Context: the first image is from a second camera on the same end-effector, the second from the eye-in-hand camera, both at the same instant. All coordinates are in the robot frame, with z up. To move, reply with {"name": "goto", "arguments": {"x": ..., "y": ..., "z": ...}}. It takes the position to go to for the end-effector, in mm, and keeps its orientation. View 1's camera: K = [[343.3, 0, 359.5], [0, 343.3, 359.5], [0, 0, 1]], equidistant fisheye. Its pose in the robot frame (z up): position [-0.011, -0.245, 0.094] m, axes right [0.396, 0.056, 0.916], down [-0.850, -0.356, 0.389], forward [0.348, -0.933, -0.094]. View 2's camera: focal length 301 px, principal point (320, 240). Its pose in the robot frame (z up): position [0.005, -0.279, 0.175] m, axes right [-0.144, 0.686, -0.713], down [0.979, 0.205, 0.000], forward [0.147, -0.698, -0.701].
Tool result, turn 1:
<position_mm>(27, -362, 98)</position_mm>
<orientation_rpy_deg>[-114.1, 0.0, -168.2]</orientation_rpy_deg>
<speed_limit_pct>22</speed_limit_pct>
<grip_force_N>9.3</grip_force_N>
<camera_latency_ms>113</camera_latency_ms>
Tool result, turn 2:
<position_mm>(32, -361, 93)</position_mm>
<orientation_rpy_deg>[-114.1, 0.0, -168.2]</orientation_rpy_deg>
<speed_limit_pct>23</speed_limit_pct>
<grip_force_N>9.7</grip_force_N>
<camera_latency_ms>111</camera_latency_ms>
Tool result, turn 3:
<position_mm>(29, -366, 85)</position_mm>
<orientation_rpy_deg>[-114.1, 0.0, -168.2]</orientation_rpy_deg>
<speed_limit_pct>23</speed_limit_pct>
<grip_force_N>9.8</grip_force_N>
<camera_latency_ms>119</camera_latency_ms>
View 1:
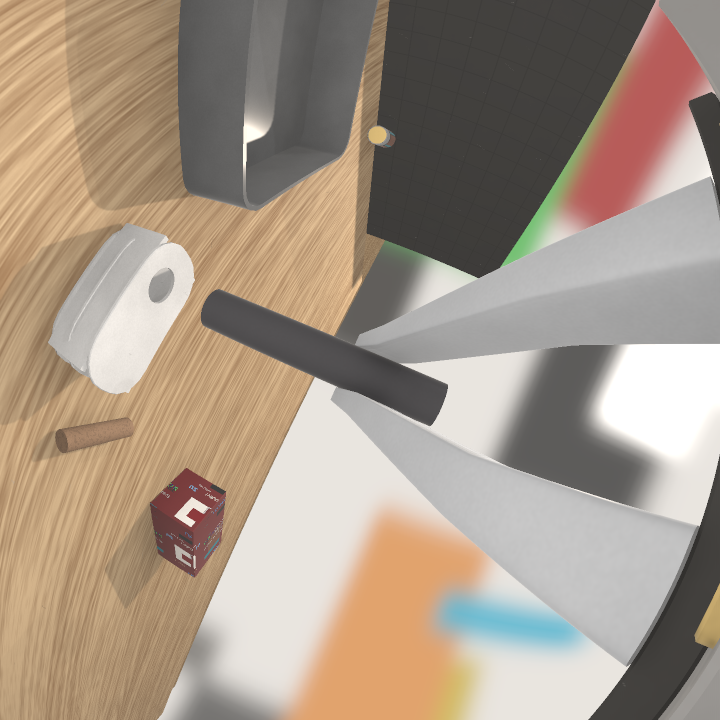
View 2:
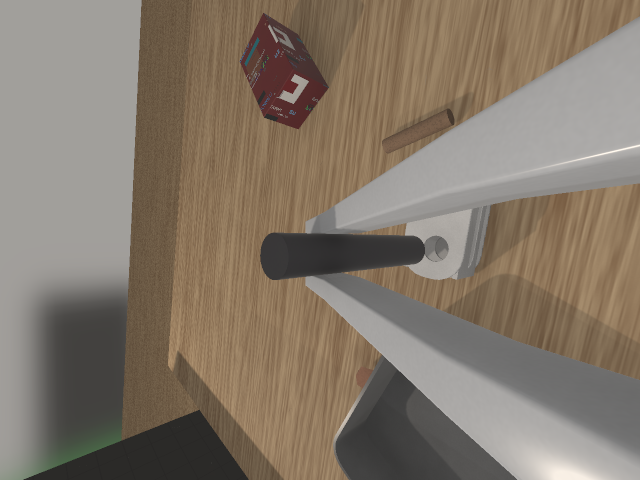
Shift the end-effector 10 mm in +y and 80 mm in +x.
{"name": "goto", "arguments": {"x": 109, "y": -356, "z": 85}}
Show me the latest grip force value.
9.8 N
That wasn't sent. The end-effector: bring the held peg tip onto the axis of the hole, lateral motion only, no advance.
{"name": "goto", "arguments": {"x": 29, "y": -366, "z": 85}}
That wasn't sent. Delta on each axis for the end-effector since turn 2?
(-3, -5, -8)
